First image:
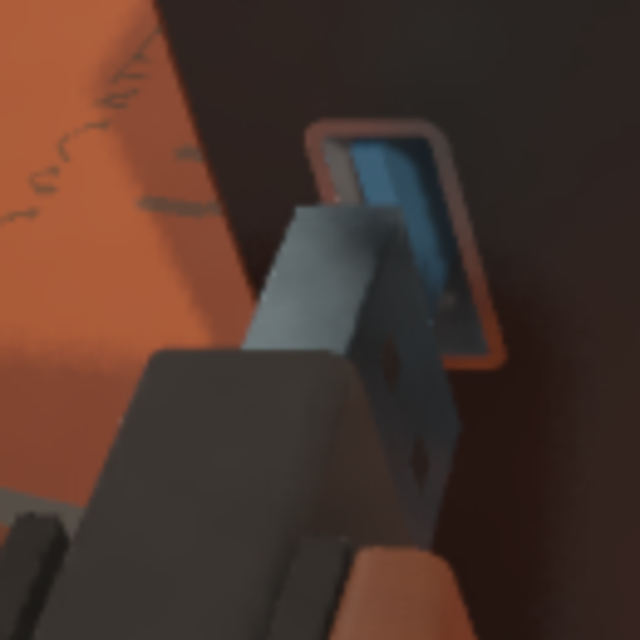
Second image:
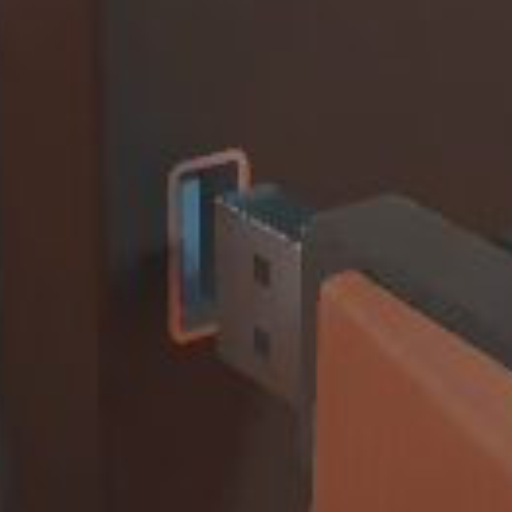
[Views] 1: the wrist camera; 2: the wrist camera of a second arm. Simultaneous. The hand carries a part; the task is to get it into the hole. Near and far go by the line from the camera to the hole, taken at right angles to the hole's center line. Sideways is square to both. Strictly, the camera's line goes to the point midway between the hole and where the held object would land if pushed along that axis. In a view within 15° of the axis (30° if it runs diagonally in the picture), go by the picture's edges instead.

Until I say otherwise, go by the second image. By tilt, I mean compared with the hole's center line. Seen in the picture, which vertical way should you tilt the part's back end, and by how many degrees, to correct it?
Down, 3.2°
